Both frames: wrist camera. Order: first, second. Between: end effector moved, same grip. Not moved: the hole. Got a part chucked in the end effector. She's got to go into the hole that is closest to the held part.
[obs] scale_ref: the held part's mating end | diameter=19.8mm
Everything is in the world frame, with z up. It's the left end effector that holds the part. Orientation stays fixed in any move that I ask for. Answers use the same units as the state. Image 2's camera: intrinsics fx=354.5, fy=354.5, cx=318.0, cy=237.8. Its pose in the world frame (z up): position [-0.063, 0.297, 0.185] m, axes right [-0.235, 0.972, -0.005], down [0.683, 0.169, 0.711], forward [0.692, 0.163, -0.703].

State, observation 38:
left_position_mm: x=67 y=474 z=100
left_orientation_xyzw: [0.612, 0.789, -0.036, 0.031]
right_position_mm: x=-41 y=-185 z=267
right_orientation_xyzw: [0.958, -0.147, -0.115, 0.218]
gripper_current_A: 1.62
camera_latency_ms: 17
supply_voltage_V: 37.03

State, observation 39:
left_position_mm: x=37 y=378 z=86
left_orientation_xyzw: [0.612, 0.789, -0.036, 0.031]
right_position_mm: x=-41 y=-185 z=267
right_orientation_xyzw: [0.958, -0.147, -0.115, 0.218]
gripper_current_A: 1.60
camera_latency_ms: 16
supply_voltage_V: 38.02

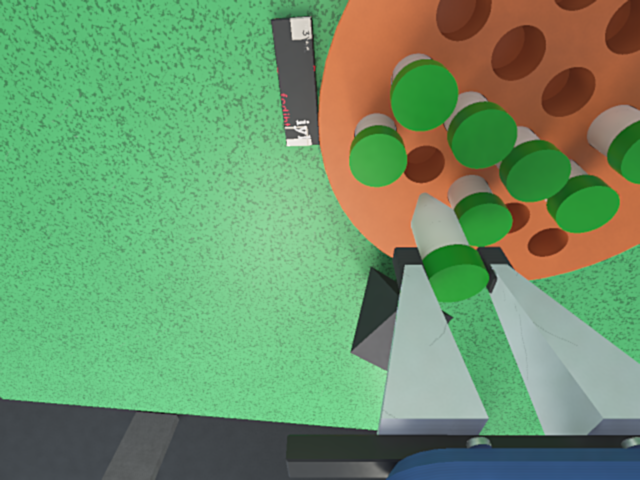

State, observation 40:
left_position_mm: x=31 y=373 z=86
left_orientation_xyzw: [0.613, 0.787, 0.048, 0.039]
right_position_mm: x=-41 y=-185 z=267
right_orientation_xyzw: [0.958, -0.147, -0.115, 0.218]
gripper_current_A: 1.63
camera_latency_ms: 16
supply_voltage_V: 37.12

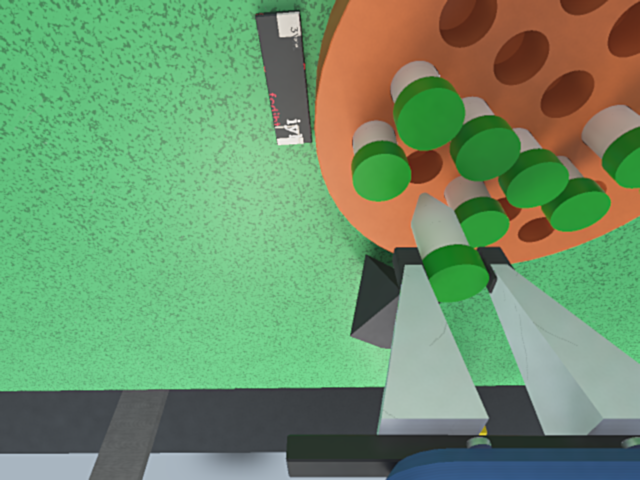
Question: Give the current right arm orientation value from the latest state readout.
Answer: [0.958, -0.147, -0.115, 0.218]

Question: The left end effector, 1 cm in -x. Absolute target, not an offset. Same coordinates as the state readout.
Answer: x=21 y=373 z=86
